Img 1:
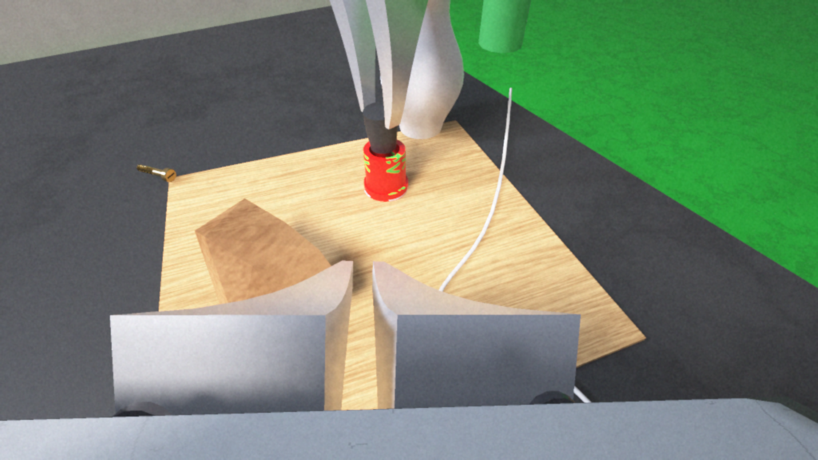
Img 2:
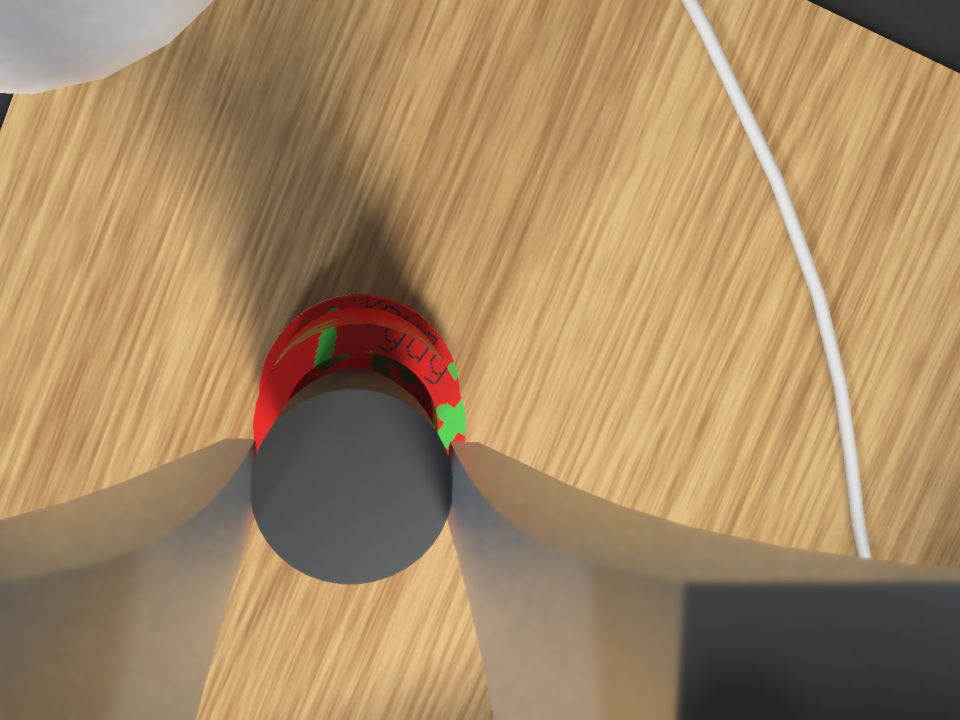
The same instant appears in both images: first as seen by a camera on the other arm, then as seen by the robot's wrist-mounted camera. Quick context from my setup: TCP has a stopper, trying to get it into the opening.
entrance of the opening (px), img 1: [384, 148]
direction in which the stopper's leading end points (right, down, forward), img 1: [0.02, 0.68, 0.74]
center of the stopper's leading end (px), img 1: [383, 146]
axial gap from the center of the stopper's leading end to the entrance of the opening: 0.002 m
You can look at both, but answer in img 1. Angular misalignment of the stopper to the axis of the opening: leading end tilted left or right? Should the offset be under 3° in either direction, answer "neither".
neither
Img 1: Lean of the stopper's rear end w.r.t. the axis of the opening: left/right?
left
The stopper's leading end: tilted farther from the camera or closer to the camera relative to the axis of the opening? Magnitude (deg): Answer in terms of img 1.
1° farther
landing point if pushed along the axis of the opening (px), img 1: [383, 148]
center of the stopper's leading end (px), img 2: [354, 431]
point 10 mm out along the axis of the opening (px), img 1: [383, 137]
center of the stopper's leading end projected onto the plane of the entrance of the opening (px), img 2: [354, 429]
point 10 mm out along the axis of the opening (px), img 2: [360, 443]
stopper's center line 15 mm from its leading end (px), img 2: [353, 457]
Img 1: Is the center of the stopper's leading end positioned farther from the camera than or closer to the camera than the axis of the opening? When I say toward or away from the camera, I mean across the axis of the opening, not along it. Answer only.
farther
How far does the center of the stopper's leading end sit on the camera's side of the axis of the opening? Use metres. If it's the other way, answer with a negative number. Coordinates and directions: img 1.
-0.001
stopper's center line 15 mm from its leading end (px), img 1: [381, 128]
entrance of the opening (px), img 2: [360, 429]
